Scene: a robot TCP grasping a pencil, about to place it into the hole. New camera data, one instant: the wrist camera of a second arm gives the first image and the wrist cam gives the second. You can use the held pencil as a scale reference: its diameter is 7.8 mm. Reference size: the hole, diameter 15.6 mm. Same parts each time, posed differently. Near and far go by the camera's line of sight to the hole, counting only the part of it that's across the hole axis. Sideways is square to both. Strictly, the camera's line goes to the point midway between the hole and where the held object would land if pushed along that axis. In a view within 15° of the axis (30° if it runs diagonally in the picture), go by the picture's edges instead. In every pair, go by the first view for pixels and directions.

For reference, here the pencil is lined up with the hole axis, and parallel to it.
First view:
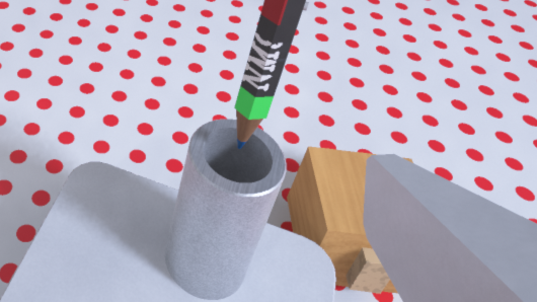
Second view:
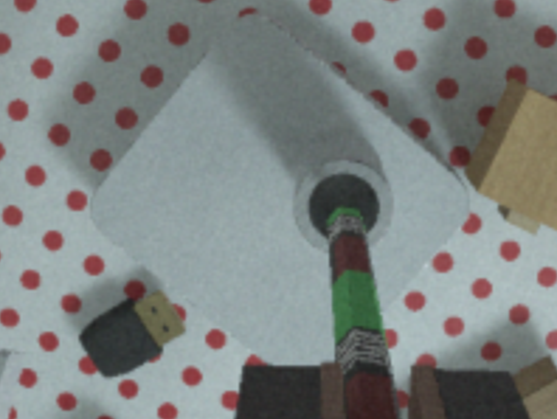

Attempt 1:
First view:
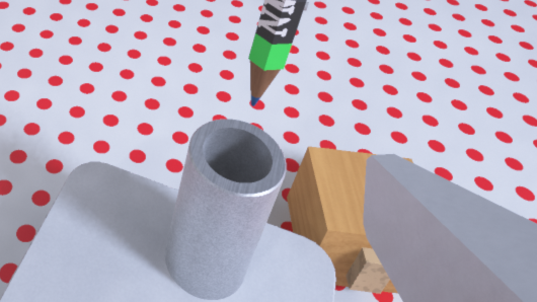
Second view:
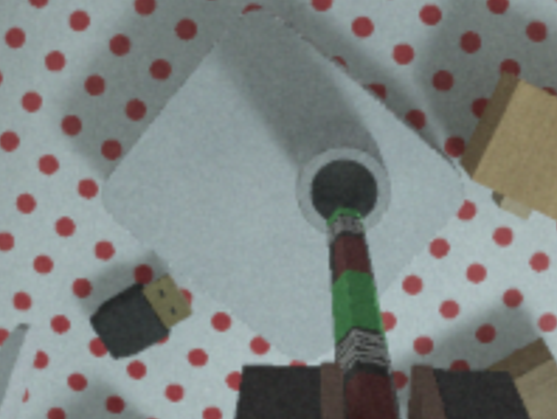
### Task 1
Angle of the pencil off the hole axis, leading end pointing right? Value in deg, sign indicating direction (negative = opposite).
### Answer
0
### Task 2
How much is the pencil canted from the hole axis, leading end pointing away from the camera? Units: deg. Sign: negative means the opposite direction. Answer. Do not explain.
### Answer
0
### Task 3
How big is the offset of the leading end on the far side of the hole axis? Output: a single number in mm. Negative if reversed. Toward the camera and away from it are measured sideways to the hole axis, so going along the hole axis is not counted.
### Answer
-0.9
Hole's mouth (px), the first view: (237, 154)
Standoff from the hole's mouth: 16.8 mm

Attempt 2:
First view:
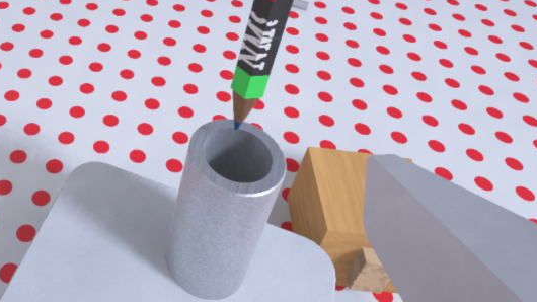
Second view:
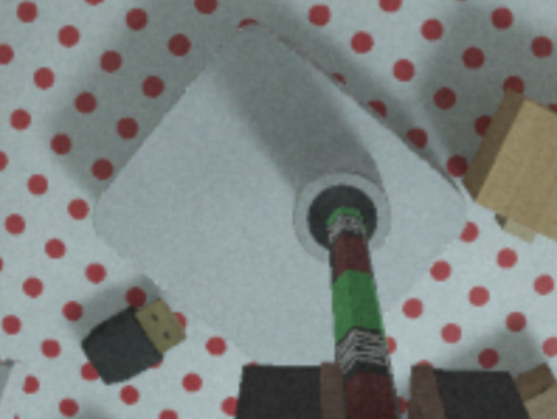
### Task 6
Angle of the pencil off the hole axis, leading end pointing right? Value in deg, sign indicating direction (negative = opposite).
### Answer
0
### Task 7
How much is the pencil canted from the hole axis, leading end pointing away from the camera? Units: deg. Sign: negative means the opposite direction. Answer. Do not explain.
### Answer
0
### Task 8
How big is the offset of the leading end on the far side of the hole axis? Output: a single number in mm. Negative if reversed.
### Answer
+2.5
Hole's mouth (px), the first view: (237, 154)
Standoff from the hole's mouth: 5.1 mm
